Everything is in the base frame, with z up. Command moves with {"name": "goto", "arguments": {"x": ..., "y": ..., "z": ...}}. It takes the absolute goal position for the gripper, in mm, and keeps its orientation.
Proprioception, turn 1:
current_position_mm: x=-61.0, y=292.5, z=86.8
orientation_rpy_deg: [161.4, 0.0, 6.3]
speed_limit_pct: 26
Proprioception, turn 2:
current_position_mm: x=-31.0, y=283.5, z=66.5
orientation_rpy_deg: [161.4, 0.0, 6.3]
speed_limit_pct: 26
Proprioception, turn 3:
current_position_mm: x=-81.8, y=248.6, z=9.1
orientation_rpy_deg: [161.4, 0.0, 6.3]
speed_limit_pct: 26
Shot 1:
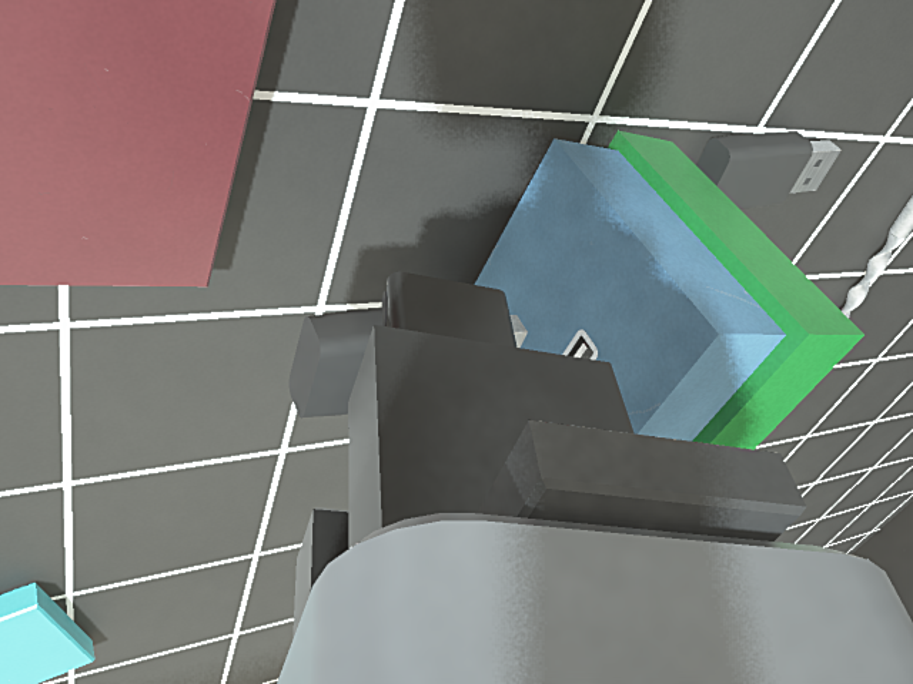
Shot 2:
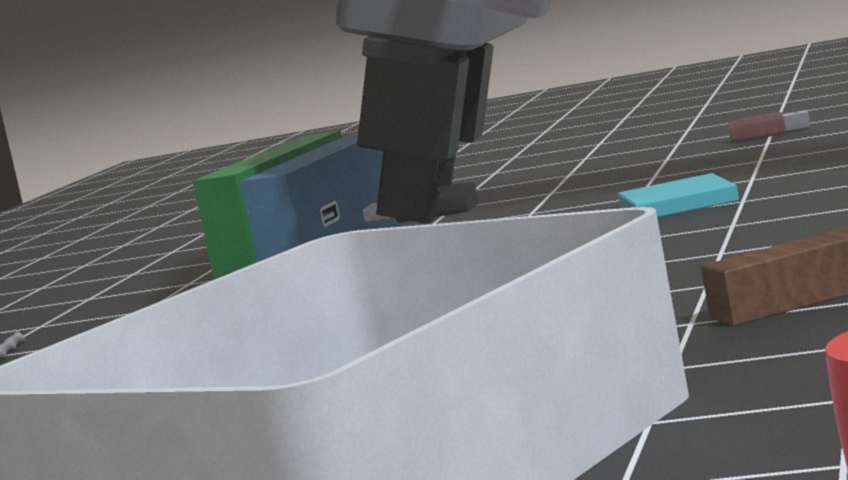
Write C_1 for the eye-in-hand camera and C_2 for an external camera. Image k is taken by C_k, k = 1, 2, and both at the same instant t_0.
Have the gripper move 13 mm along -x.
{"name": "goto", "arguments": {"x": -94.8, "y": 248.6, "z": 9.1}}
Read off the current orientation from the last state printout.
[161.4, 0.0, 6.3]
